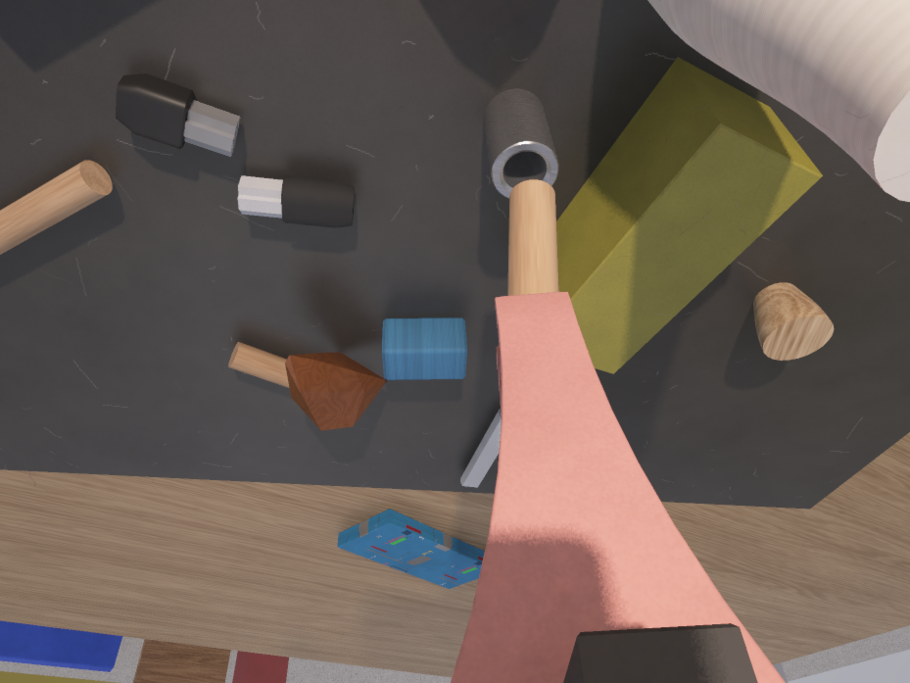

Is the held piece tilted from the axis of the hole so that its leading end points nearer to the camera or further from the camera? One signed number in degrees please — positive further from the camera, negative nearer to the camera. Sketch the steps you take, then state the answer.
If it were straight, the held piece would be seen about 36° from end-on
It's seen about 44° from end-on
Its back end leans 44 - 36 = 8° further from the camera, so its leading end points nearer to the camera
Final answer: -8

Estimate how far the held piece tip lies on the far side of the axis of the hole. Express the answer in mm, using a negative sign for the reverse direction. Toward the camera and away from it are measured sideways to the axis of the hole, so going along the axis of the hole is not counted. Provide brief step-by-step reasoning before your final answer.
Leading end at (532, 197), hole at (525, 173)
Gap along the axis ≈ 18.2 mm
Pushed straight in, it lands at (524, 161)
Its miss has a component of 11.8 px nearer to the camera
Scale that way ≈ 2.88 px/mm
Offset = 11.8 / 2.88 = 4.1 mm
Final answer: -4.1

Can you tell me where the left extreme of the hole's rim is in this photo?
(503, 178)

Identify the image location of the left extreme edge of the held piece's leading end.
(509, 200)

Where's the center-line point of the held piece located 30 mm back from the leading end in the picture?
(533, 282)

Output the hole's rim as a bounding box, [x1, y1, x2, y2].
[503, 153, 547, 191]

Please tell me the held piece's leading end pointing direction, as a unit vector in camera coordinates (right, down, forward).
[0.07, -0.85, 0.52]

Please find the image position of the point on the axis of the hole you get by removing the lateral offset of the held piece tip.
(532, 209)

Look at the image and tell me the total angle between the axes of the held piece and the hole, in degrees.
11°
